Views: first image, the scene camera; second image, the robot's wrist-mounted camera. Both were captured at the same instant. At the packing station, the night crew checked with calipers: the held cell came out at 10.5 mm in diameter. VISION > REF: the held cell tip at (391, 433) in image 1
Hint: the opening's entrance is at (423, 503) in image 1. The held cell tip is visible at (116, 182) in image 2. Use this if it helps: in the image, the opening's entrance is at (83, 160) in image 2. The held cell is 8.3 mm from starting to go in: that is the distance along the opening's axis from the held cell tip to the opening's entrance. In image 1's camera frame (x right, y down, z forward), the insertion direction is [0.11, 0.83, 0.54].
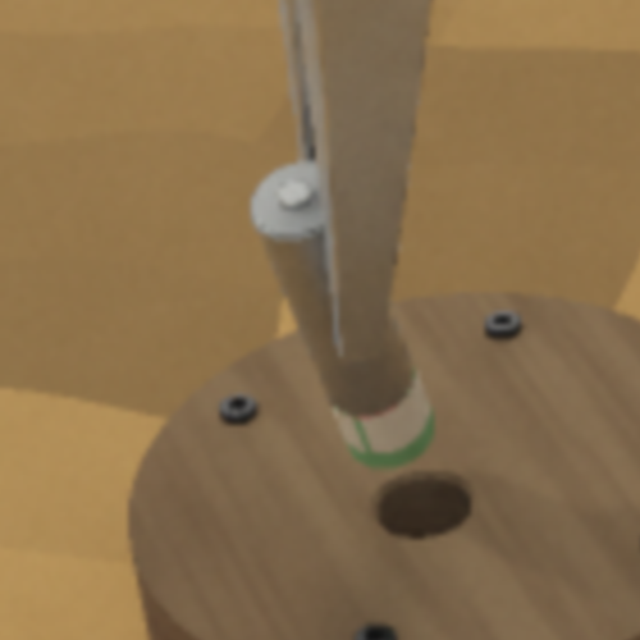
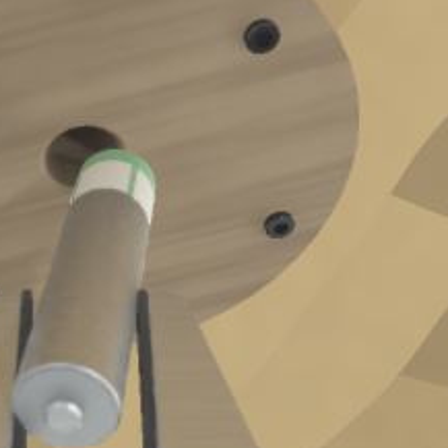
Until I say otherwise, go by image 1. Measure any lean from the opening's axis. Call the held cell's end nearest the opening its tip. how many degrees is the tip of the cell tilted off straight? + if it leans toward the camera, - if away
-16°

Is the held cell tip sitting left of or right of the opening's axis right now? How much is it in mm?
2.4 mm left

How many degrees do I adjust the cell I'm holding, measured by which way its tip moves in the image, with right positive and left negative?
-8°

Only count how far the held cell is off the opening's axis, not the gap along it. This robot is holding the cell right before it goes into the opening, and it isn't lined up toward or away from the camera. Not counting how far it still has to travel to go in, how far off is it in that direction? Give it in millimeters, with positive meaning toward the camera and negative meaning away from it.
-3.3 mm

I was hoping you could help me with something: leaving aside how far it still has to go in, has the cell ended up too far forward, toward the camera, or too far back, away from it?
back
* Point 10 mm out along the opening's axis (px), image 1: (413, 435)
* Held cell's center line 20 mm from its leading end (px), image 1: (350, 331)
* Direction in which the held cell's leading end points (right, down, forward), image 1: [0.22, 0.62, 0.75]
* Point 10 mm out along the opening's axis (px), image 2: (93, 205)
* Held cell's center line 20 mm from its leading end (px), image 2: (98, 265)
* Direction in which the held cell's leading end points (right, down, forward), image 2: [0.14, -0.47, 0.87]
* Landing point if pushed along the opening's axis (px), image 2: (107, 146)
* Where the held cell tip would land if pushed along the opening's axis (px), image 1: (399, 489)

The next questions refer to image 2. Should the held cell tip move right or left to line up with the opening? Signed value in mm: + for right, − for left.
-3.8

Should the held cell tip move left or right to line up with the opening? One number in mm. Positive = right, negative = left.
-3.8
